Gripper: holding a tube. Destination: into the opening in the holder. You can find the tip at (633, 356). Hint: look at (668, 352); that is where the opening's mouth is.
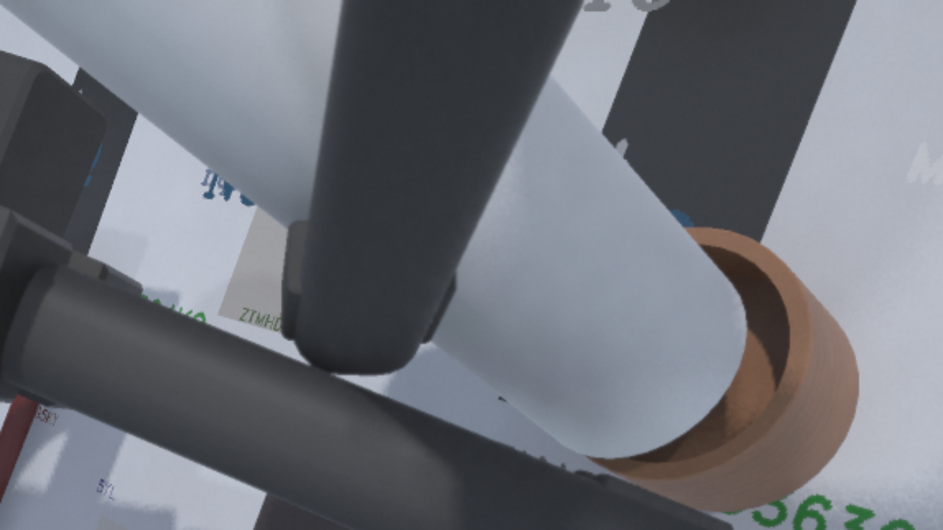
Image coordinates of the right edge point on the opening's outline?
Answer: (789, 322)

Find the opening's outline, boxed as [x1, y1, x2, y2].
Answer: [561, 244, 790, 462]

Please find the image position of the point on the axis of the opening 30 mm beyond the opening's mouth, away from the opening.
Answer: (598, 300)

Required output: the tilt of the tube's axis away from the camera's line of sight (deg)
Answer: 41

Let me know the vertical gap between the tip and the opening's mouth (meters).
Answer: 0.0066

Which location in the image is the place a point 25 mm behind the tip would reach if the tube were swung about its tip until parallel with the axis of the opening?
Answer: (572, 314)

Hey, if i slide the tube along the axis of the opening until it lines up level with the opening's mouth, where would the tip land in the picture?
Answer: (647, 366)

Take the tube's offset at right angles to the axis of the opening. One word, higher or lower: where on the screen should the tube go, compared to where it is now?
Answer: higher

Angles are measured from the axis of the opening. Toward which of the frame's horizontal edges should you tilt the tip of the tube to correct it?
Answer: Toward the top edge

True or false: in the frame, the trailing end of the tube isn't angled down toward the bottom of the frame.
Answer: True

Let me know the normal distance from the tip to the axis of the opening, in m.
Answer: 0.0043

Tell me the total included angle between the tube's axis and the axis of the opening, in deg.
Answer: 13
